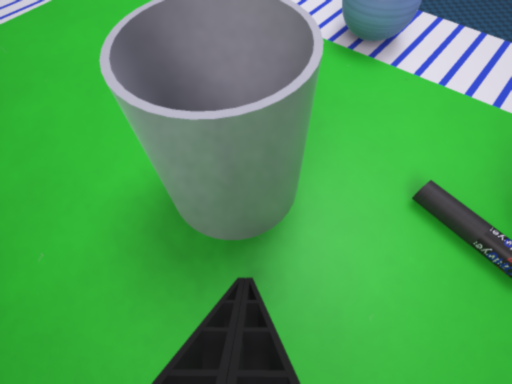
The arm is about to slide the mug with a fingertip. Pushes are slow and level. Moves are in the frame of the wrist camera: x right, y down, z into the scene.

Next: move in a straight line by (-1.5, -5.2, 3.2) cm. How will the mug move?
It slides, and turns clockwise by about 10° (seen from above).

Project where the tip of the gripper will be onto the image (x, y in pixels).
(224, 191)

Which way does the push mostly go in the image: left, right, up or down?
up

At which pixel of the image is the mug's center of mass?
(233, 132)

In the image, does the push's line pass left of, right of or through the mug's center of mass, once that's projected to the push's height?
Left of it

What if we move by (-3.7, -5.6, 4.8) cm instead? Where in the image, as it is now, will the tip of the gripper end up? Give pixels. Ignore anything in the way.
(194, 185)

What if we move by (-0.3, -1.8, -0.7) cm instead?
(238, 260)

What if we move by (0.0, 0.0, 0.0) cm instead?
(245, 291)
